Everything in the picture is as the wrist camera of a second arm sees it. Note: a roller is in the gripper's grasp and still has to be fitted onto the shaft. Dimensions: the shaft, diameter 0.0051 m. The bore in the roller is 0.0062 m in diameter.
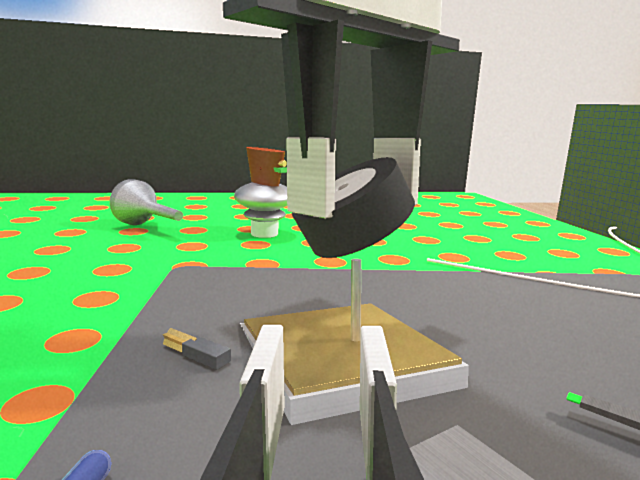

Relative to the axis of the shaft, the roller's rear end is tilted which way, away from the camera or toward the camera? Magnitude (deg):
toward, 15 degrees
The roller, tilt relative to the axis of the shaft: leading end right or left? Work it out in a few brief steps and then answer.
Leading end at (363,225)
20 mm back along its center line: (344,190)
If it were straight, that would be at (363,183)
The difference has a component of 19.1 px left
At about 2.14 px/mm, that's 19.1 / 2.14 = 8.9 mm
Its rear end leans asin(8.9 / 20) = 26° that way, so its leading end points right
So: right
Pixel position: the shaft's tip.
(356,259)
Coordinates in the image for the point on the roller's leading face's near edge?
(369,247)
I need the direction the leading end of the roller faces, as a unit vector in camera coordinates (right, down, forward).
[0.47, 0.82, 0.34]
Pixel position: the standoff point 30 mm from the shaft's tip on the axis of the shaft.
(357,198)
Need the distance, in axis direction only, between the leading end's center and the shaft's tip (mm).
17.1 mm
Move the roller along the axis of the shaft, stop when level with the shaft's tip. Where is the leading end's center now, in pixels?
(362,260)
